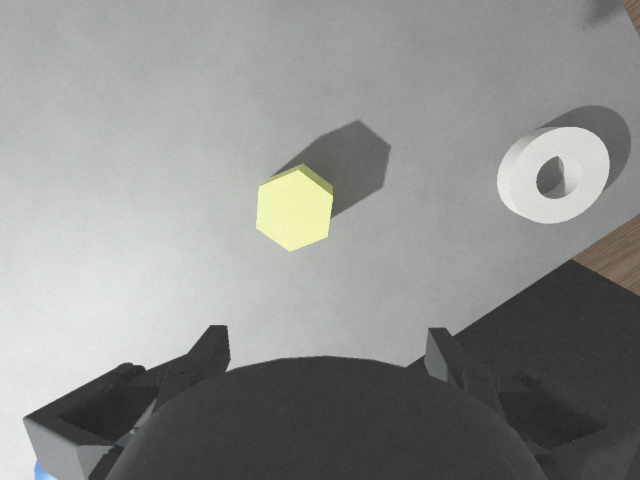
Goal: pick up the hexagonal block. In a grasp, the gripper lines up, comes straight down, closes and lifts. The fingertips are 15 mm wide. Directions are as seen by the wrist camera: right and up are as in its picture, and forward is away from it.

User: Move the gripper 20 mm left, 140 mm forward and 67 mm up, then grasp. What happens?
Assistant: It's held firmly, and lifts cleanly.

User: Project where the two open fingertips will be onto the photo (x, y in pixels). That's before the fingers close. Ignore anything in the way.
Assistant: [252, 202] and [343, 202]

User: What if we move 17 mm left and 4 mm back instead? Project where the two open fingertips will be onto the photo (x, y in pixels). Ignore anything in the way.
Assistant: [177, 346] and [381, 349]

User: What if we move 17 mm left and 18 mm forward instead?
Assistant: [201, 329] and [371, 331]

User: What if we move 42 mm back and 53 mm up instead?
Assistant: [180, 174] and [484, 174]

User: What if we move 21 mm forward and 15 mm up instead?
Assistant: [242, 292] and [410, 294]
